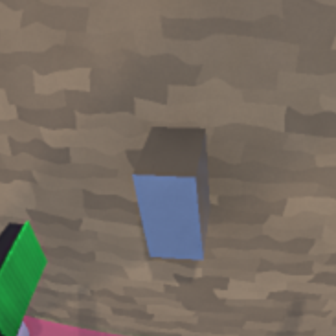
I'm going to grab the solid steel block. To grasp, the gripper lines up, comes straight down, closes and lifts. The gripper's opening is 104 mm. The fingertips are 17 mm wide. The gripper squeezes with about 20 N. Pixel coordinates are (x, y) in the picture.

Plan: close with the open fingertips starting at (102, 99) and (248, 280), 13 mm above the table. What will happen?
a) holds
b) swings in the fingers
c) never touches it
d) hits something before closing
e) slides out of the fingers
a
